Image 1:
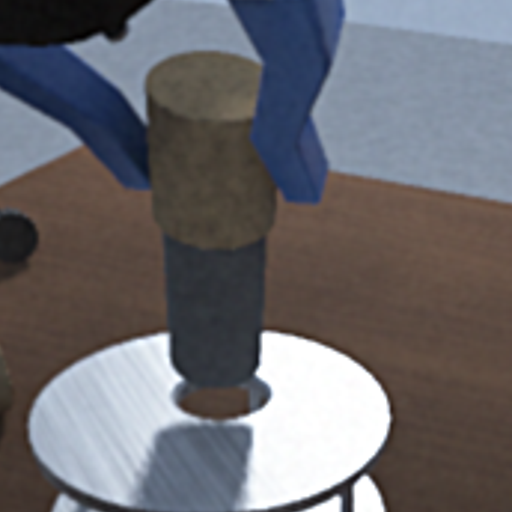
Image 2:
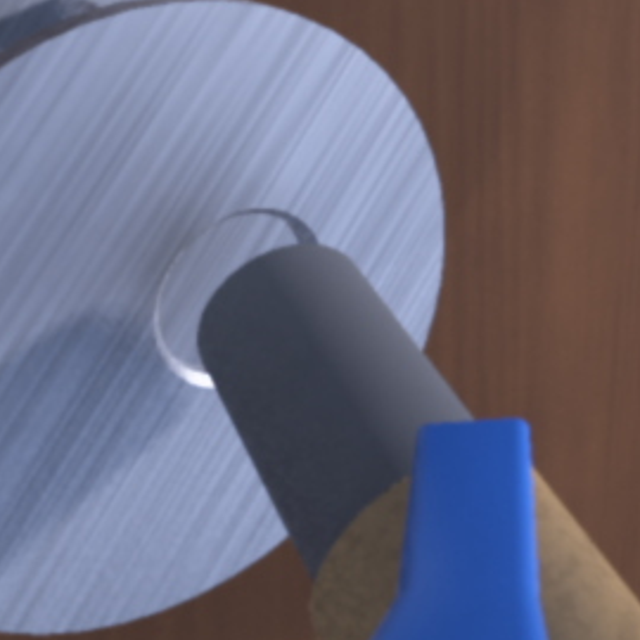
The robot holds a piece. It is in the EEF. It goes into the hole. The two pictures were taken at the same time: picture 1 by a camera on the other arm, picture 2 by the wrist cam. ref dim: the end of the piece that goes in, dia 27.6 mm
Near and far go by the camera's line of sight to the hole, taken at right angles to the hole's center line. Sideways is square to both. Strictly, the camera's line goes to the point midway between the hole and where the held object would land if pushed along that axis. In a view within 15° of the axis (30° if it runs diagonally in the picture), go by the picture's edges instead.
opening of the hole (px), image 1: (222,394)
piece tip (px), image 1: (216,356)
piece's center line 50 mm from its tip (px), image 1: (214,210)
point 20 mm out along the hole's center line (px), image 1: (218,333)
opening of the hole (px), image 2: (244,298)
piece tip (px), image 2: (284,318)
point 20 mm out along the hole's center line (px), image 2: (311,349)
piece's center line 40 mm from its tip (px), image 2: (397,500)
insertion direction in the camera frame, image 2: [-0.67, -0.28, 0.69]
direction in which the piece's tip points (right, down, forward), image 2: [-0.51, -0.46, 0.73]
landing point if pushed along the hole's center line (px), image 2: (245,289)
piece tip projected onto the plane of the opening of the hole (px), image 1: (218,392)

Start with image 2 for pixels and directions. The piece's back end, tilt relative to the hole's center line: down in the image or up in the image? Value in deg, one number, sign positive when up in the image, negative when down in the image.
-14

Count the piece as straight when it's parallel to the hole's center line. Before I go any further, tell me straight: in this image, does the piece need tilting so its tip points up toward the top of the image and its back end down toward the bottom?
No

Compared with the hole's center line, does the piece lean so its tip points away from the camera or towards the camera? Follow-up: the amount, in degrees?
0°

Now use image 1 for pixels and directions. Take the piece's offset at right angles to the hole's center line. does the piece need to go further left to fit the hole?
no

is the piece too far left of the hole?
yes

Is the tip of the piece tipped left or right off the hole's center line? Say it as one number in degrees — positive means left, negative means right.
2

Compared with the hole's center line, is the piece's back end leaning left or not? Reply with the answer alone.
no
